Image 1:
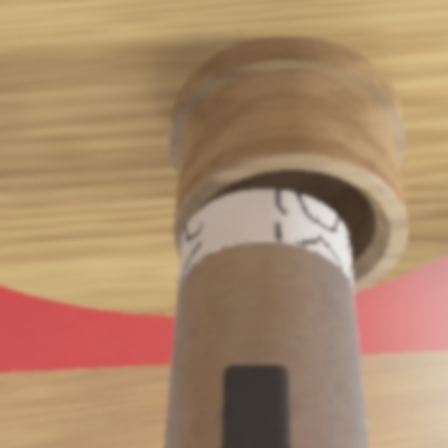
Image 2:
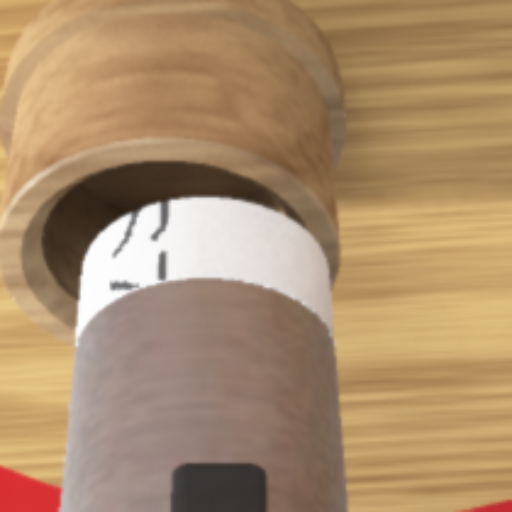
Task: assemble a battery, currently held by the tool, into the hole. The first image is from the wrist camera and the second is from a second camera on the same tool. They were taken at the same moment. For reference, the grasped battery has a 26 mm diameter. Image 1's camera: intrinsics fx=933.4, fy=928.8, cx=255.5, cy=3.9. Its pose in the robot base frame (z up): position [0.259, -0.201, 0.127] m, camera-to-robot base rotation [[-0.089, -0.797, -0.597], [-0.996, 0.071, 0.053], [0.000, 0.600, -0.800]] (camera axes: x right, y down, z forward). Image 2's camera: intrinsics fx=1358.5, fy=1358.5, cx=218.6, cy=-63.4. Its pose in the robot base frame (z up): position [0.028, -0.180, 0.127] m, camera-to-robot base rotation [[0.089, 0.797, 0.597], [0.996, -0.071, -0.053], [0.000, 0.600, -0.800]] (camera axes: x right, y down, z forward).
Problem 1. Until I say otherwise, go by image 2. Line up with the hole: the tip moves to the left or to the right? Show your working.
Tip at x=205, y=276, hole at x=167, y=263
Gap along the axis ≈ 1.6 mm
Pushed straight in, it lands at x=206, y=263
Its miss has a component of 38.2 px to the right
Scale that way ≈ 9.37 px/mm
Offset = 38.2 / 9.37 = 4.1 mm
Answer: left
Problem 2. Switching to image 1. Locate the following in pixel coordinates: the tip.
x=264, y=245
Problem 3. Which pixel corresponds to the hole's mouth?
x=290, y=238
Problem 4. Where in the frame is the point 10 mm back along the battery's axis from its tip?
x=265, y=299
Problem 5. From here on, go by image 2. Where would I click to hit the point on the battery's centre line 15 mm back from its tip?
x=205, y=402
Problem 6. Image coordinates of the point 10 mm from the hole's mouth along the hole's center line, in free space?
x=164, y=341
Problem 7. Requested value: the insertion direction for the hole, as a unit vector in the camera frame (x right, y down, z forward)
[0.00, -0.60, 0.80]
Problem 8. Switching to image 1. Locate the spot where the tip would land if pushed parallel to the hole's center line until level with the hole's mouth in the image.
x=264, y=237
